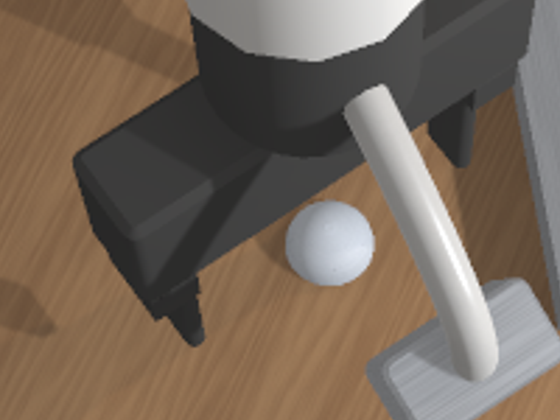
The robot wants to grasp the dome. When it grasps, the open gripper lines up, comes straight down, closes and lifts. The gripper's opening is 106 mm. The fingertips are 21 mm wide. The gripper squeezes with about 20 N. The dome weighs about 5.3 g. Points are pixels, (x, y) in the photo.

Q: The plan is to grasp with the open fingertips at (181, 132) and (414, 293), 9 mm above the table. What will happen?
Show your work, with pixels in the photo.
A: Way in: clear.
The fingers overlap it by 7 mm from their tips.
They meet a corner or a slope.
That's too steep for friction to hold.
Answer: It slips out of the fingers as they lift.
